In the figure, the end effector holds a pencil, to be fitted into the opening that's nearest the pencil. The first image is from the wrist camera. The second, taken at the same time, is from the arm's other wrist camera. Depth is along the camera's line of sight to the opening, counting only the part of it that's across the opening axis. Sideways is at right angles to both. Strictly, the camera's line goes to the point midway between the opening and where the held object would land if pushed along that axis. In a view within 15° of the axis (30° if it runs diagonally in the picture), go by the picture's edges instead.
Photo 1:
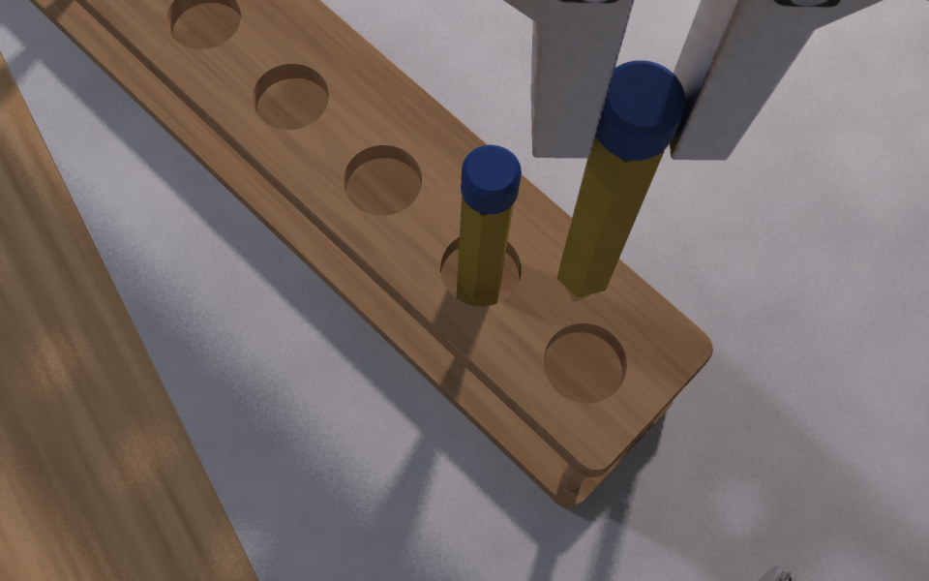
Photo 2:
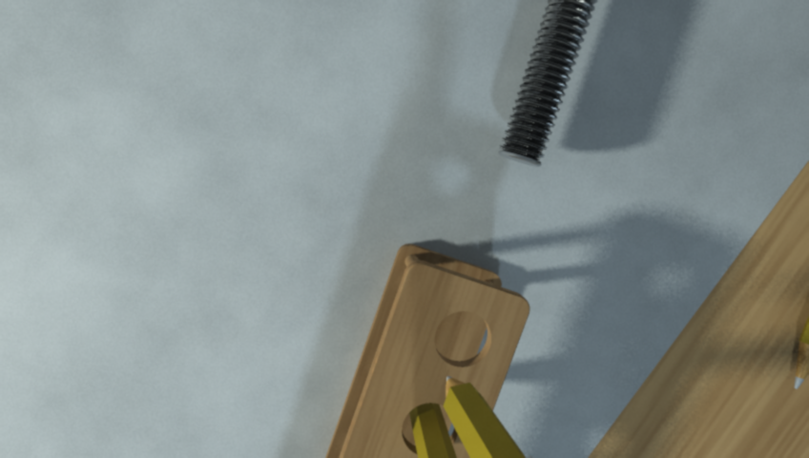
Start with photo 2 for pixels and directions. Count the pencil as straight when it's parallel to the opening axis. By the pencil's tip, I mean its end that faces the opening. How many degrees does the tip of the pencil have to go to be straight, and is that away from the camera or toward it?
2°, away from the camera
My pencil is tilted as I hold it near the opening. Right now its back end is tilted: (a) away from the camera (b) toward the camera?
a
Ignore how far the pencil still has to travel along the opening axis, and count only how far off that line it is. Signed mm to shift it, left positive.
-9 mm
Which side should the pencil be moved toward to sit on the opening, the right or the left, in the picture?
right
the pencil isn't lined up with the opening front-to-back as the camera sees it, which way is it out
back, away from the camera
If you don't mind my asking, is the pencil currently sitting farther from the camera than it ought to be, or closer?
farther
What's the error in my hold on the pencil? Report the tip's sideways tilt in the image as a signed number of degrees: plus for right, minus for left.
-4°
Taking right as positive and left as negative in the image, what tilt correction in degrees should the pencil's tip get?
4°
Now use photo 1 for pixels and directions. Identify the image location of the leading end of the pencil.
(574, 299)
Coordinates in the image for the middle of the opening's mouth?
(585, 362)
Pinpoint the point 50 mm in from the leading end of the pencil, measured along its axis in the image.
(606, 206)
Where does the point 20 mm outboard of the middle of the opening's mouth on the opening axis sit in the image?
(599, 332)
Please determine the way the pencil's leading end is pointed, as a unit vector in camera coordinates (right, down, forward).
[0.00, 0.30, 0.95]
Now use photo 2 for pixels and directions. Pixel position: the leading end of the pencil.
(448, 377)
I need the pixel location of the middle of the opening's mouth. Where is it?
(463, 339)
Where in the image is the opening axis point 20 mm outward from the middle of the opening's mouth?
(474, 359)
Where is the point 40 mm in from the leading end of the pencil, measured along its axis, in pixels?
(485, 437)
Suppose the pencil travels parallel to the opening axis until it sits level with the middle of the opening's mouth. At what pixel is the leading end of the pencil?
(442, 362)
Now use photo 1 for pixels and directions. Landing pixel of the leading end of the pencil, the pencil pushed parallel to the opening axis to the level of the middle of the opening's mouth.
(566, 323)
